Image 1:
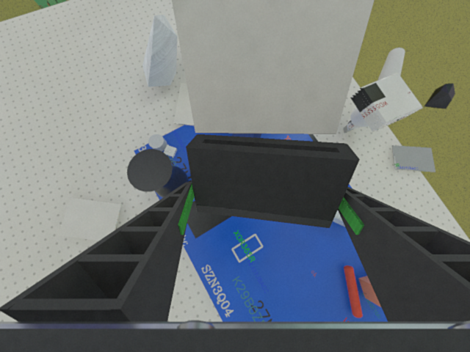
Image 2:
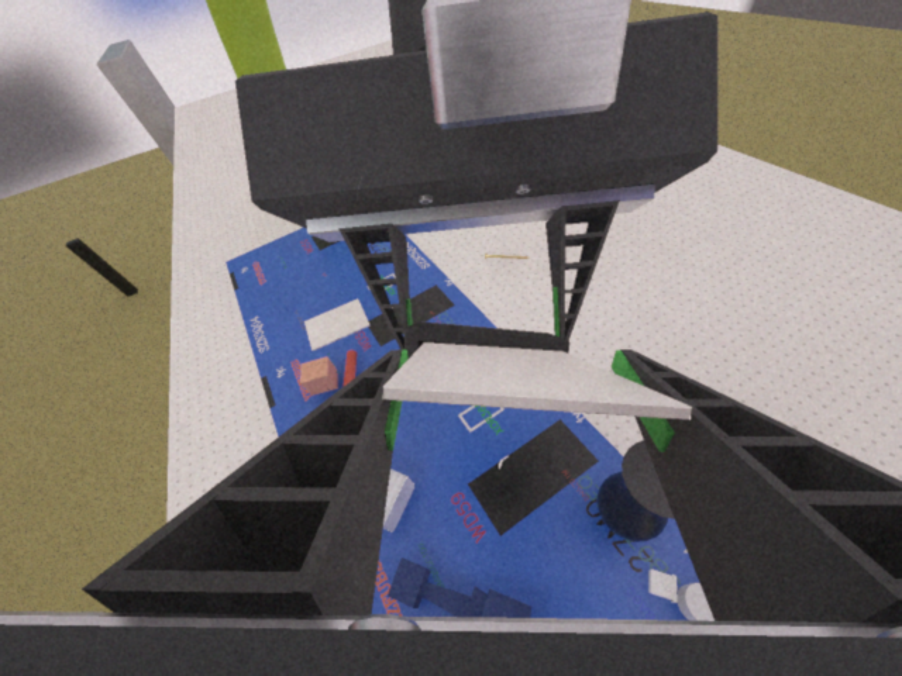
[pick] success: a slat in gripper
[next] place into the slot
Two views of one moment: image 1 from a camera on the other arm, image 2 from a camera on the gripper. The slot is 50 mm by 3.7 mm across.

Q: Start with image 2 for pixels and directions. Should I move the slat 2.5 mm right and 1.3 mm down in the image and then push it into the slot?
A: Not yet. That move goes the wrong way. Tilt the slat's tail end 3° left, pivoting on its leading end. Move the slat 2.5 mm left and 1.3 mm down in the image. Then push it straight in.
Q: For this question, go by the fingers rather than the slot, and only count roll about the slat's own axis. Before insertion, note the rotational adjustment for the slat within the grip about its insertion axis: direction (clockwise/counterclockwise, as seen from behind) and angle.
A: Counterclockwise, 4°
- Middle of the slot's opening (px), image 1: x=267, y=145
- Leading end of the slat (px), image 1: x=262, y=132
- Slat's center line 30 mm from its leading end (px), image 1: x=266, y=22
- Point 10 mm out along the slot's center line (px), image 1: x=270, y=118
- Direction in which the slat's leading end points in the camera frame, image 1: [0.05, 0.82, 0.57]
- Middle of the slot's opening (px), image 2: x=485, y=351
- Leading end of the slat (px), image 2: x=493, y=350
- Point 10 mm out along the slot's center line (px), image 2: x=486, y=355
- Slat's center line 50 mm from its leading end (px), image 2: x=516, y=379
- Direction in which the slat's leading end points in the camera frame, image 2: [0.02, -0.09, 1.00]
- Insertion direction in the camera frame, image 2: [0.07, -0.10, 0.99]
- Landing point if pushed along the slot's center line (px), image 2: x=492, y=348
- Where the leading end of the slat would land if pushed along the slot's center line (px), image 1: x=260, y=146
